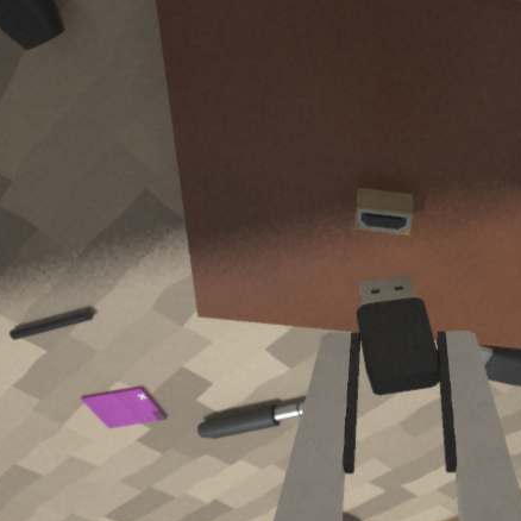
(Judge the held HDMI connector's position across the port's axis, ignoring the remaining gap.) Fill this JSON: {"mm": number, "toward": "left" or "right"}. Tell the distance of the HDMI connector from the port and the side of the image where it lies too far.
{"mm": 1, "toward": "right"}
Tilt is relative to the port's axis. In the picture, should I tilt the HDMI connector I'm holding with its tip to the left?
No
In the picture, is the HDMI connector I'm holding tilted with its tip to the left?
Yes
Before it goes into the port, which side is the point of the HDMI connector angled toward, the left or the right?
It's angled toward the left.
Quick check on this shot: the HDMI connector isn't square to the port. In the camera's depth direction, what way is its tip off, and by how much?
Toward the camera, 10°
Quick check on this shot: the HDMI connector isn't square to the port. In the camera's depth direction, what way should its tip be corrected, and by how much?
Away from the camera, 10°
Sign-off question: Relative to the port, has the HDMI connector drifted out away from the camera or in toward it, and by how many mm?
In toward the camera, 3 mm
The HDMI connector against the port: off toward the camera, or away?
toward the camera
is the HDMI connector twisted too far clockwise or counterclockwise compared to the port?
counterclockwise
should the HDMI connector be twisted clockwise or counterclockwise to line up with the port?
clockwise
